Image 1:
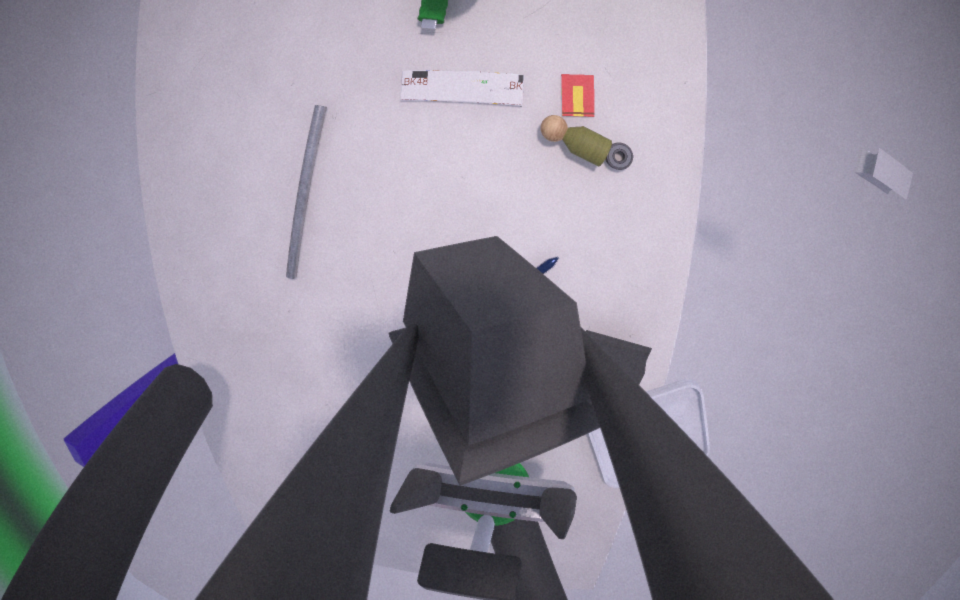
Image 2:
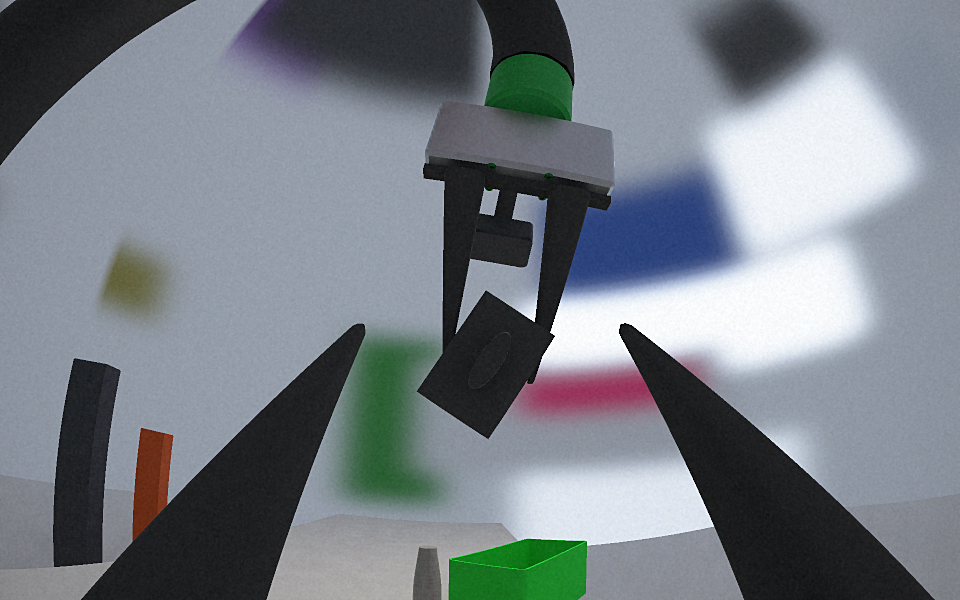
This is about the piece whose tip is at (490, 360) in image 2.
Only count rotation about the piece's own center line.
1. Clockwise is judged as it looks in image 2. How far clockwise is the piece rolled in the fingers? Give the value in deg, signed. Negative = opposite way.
24
